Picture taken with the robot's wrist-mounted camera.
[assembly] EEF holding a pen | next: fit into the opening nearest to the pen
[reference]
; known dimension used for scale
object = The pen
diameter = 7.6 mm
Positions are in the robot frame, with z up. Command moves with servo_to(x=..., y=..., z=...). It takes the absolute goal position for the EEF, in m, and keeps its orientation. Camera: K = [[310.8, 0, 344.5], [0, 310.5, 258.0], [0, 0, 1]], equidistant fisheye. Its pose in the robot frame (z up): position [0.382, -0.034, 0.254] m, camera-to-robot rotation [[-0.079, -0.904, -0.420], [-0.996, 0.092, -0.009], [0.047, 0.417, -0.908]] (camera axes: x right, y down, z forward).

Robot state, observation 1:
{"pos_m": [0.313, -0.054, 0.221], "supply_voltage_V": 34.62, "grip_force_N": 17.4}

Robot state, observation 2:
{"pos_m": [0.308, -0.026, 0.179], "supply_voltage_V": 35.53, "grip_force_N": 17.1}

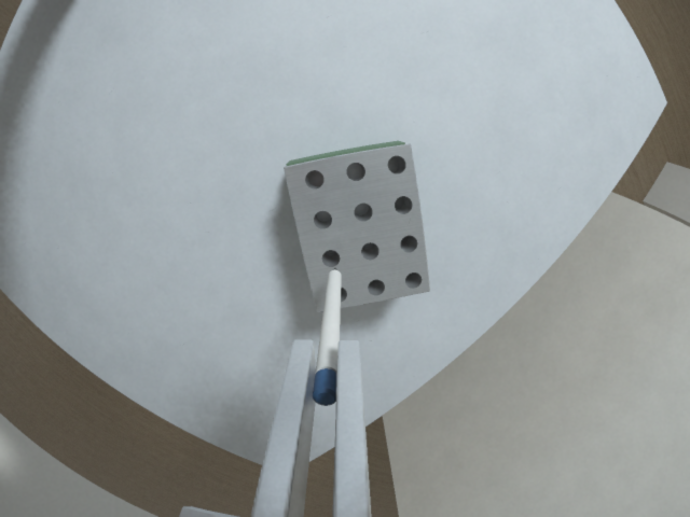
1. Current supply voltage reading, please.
35.53 V

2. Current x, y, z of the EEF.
[0.308, -0.026, 0.179]

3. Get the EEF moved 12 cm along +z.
servo_to(x=0.308, y=-0.026, z=0.299)

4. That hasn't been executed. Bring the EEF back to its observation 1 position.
servo_to(x=0.313, y=-0.054, z=0.221)
